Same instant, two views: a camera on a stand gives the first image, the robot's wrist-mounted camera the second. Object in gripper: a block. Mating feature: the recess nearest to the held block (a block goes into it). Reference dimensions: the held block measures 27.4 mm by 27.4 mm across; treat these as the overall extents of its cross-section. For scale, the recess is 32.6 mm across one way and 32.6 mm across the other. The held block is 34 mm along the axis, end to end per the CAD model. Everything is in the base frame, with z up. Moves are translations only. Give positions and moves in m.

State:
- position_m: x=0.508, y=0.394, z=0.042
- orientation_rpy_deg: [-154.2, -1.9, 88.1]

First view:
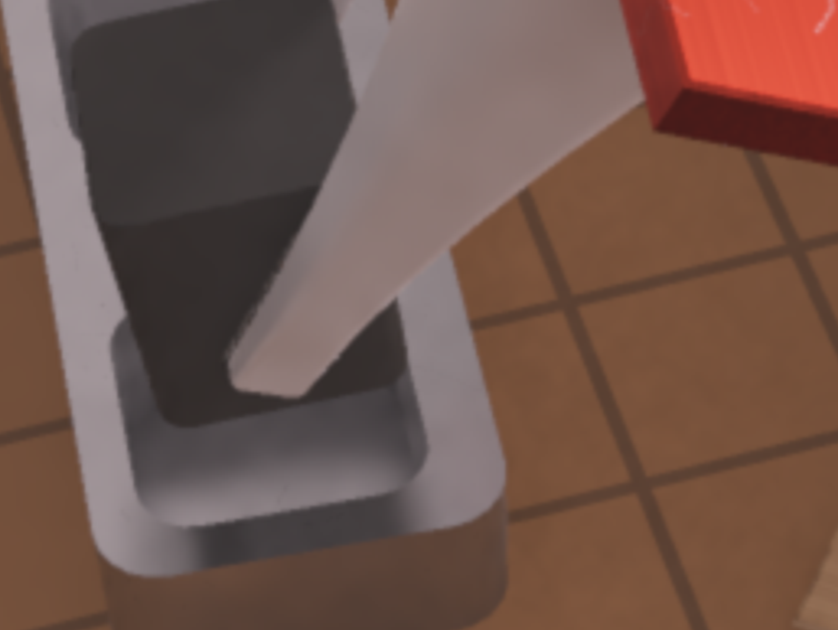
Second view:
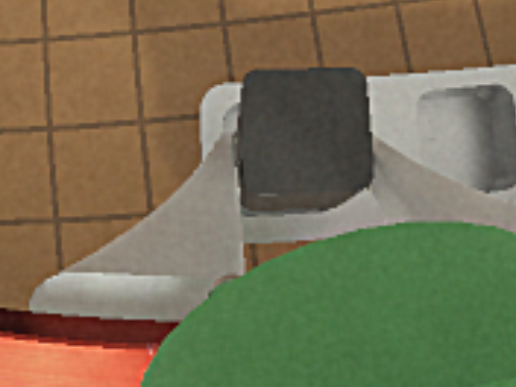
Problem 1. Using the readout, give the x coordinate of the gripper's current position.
0.508 m
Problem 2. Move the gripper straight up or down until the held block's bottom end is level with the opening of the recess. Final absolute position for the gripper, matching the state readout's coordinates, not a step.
x=0.508, y=0.394, z=0.028
